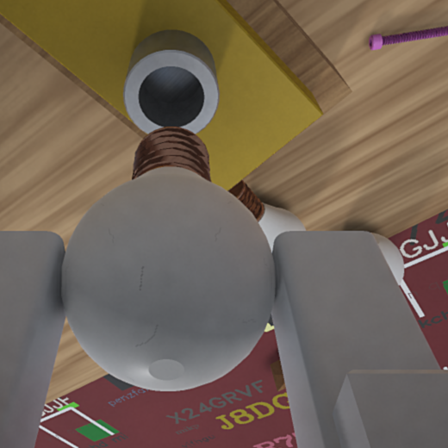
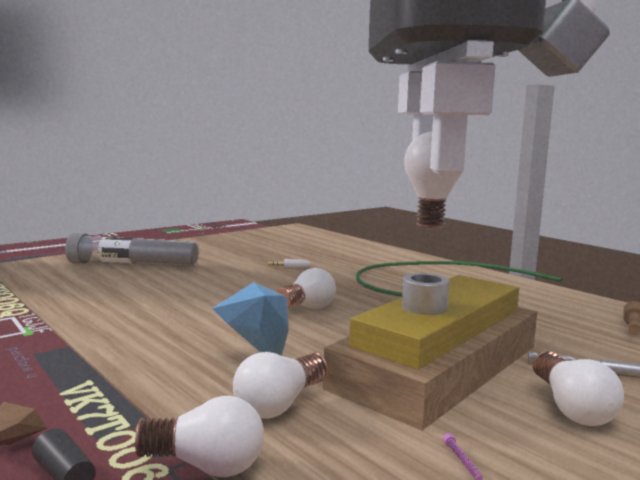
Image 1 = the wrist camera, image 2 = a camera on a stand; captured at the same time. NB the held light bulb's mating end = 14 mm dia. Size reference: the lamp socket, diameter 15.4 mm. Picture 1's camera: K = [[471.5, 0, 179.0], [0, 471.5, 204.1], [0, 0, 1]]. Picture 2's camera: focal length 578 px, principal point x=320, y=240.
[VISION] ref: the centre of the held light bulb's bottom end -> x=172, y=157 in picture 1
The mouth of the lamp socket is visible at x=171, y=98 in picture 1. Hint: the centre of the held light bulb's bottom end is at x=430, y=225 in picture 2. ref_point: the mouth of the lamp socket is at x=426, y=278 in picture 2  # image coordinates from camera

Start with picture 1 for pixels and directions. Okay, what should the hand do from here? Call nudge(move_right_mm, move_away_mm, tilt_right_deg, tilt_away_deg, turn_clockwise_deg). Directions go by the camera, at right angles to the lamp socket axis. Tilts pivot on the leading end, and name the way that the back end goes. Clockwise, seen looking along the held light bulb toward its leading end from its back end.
nudge(-0.5, 0.3, 0, 0, 0)
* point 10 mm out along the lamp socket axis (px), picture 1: x=170, y=118
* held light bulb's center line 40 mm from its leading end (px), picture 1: x=167, y=334
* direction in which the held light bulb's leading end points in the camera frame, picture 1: [0.00, -0.60, 0.80]
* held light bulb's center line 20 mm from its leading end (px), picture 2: x=432, y=184
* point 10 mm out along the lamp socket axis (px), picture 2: x=427, y=259
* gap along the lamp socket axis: 26.9 mm
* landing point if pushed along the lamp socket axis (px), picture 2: x=427, y=278
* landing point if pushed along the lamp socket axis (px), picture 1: x=173, y=97

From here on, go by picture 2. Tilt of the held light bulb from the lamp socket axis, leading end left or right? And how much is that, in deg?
0.0°
